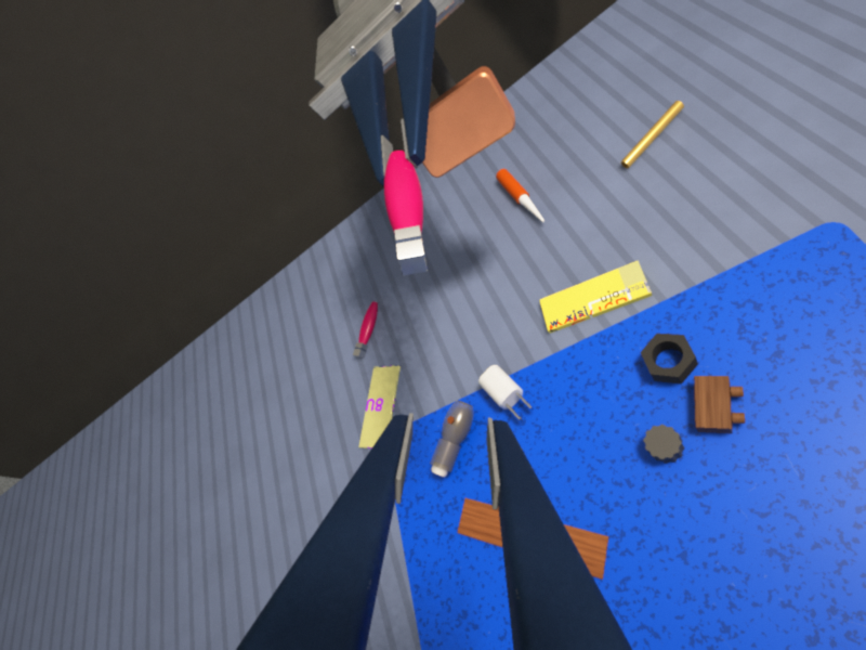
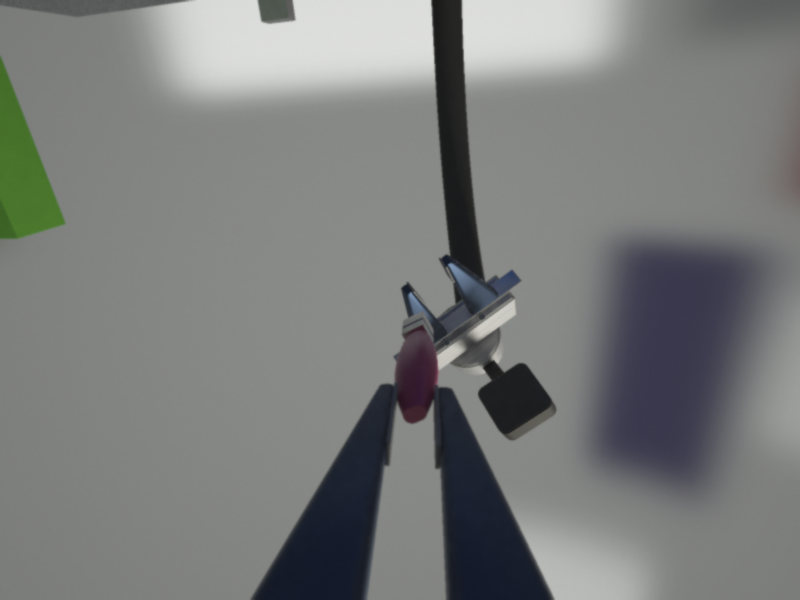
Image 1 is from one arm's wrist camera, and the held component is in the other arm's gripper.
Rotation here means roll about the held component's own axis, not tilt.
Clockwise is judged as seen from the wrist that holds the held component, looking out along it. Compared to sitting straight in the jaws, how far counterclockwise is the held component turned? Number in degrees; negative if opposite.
+31
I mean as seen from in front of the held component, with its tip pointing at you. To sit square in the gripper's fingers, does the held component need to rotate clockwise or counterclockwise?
counterclockwise
